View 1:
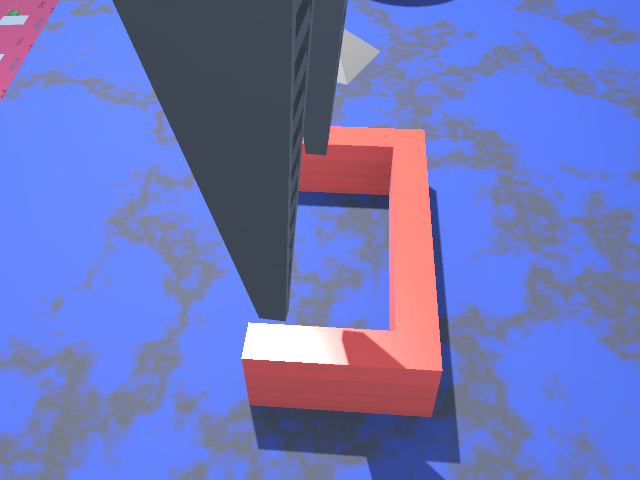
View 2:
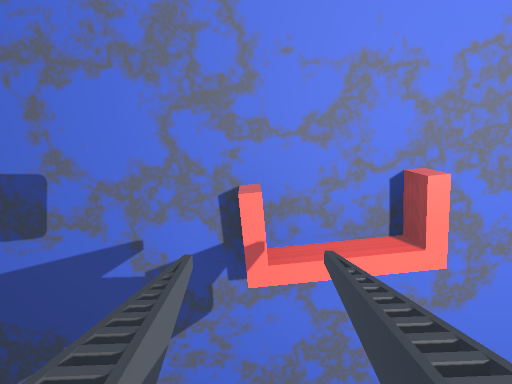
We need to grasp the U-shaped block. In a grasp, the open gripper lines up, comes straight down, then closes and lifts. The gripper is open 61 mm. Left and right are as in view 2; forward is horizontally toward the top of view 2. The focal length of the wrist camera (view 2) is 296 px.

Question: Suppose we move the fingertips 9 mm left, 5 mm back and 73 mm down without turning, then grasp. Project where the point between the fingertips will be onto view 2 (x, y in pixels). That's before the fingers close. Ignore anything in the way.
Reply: (242, 220)

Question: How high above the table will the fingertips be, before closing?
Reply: 11 mm

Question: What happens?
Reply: It's held firmly, and lifts cleanly.
